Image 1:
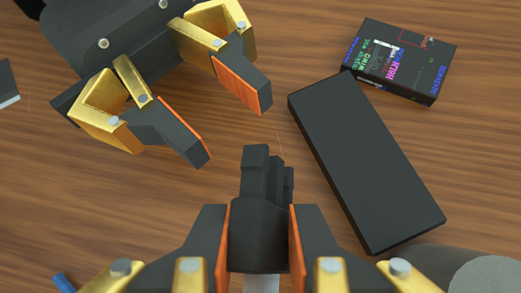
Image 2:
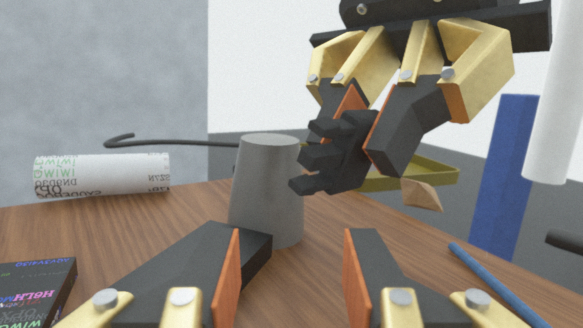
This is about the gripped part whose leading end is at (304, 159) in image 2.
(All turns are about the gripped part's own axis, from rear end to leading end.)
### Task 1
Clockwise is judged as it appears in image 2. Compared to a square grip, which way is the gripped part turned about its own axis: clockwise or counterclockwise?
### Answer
clockwise
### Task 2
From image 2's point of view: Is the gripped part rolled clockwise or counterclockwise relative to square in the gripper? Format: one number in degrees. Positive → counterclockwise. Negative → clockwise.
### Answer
-24
